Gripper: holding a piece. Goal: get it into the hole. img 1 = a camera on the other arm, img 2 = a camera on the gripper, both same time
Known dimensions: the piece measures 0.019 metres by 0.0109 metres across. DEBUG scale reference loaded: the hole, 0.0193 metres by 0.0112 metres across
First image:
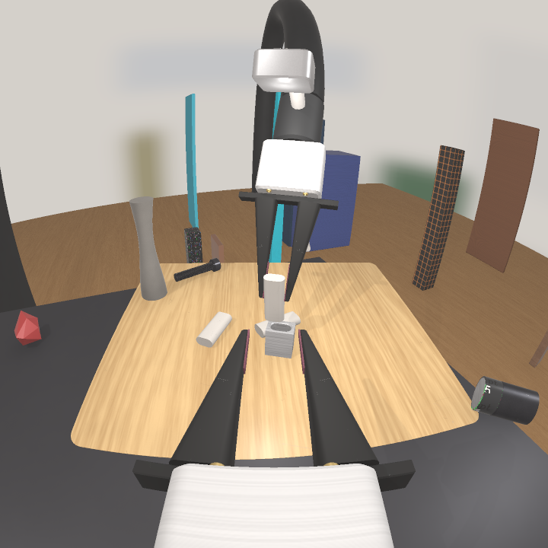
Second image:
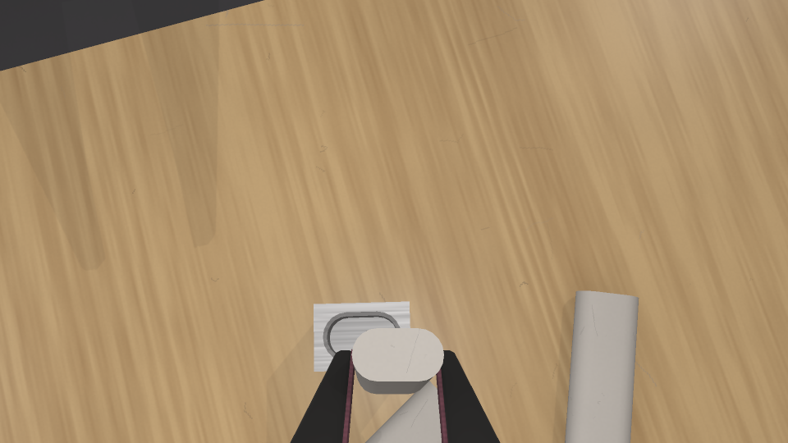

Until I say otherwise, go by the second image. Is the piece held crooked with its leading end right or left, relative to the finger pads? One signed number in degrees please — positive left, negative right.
2

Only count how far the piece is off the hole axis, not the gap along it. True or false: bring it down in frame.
False

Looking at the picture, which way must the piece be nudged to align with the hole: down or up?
Up

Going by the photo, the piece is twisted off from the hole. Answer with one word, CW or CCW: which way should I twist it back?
CCW

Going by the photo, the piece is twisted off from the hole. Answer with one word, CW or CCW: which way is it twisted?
CW

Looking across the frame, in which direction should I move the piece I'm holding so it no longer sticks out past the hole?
To the left.

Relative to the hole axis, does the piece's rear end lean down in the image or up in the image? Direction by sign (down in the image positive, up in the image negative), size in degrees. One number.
-6

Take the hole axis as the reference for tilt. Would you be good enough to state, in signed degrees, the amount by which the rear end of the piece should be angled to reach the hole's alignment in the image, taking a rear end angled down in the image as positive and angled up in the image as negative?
+6°
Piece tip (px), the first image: [274, 317]
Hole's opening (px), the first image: [280, 326]
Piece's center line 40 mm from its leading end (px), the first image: [274, 284]
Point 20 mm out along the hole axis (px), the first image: [282, 309]
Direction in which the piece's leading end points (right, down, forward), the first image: [0.01, 0.83, 0.56]
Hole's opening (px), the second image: [362, 336]
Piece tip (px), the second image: [392, 373]
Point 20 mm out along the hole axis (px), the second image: [358, 333]
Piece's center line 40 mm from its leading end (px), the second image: [396, 358]
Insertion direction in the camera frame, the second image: [0.00, 0.19, 0.98]
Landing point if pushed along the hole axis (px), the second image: [392, 373]
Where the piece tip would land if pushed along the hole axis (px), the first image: [274, 319]

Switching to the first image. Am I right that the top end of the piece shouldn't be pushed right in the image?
No

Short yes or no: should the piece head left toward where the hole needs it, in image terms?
No

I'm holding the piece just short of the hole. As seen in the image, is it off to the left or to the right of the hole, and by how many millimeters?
To the left, 7 mm
